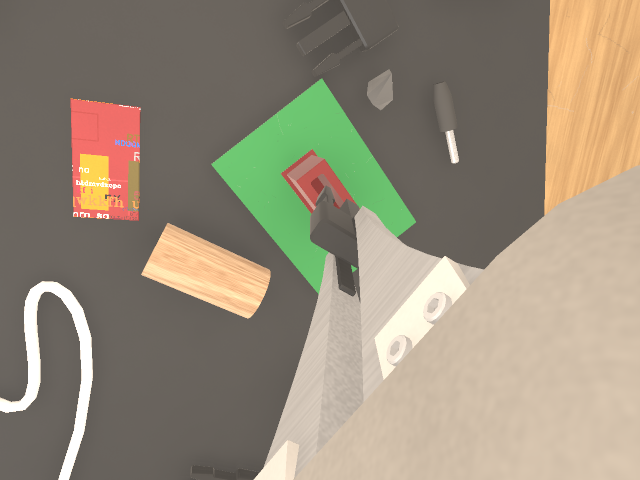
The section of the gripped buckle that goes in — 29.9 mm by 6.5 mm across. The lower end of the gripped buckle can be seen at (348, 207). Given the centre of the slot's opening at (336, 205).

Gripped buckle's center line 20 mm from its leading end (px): (352, 225)
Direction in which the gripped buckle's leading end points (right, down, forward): [-0.02, -0.41, 0.91]
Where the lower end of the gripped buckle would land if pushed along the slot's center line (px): (341, 203)
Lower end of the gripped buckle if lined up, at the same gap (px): (342, 209)
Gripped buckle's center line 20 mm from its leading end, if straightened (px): (363, 217)
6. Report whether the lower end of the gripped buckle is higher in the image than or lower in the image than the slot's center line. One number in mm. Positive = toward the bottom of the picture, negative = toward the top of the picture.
-0.4
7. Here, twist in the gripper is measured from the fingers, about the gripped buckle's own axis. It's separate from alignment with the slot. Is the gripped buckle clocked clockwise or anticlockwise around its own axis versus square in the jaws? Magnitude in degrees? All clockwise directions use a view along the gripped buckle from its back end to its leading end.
0 degrees
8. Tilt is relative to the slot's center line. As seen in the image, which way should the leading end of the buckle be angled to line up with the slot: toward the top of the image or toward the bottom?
bottom
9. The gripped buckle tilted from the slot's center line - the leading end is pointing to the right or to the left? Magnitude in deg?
12 degrees right
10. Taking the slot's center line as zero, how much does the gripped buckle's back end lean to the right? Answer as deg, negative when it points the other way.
-12
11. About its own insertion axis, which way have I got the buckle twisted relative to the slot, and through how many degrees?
Counterclockwise, through 22 degrees.
